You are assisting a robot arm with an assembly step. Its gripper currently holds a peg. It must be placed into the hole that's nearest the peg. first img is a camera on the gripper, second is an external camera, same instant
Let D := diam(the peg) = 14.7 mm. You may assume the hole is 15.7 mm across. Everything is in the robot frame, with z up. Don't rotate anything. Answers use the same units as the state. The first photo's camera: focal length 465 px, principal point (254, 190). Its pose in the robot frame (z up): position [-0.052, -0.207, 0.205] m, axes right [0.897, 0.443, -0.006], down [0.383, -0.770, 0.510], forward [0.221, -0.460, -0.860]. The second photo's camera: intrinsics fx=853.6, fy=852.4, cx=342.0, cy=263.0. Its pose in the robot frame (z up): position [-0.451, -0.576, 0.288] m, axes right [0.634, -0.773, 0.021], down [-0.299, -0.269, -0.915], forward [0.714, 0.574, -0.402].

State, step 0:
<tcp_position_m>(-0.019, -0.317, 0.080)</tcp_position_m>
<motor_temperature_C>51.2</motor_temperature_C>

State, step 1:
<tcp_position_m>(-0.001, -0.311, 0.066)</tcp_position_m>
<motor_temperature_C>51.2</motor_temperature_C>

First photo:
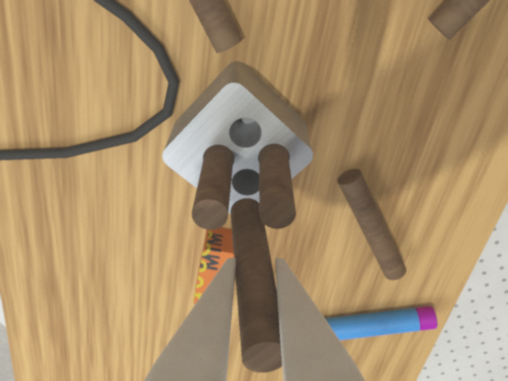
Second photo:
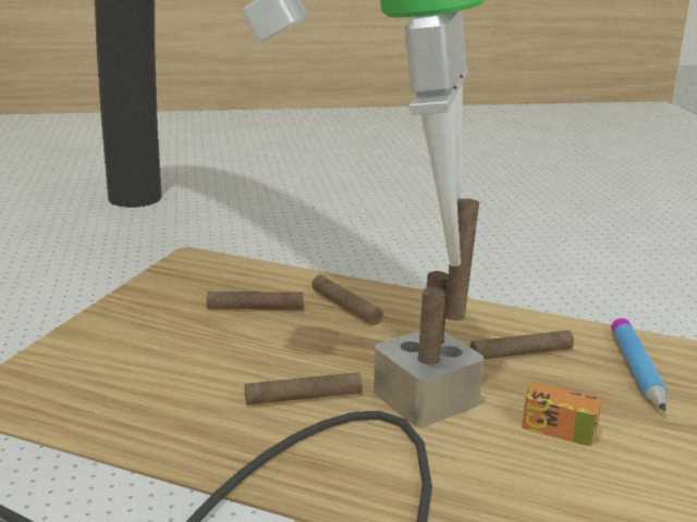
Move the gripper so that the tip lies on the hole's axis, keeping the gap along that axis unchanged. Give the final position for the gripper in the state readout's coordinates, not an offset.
(-0.001, -0.311, 0.066)

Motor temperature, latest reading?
51.2 C

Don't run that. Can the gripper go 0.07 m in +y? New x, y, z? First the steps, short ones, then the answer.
Now at (-0.001, -0.311, 0.066)
Move by (0.000, 0.070, 0.000)
x: -0.001 + 0.000 = -0.001
y: -0.311 + 0.070 = -0.241
z: 0.066 + 0.000 = 0.066
So: (-0.001, -0.241, 0.066)
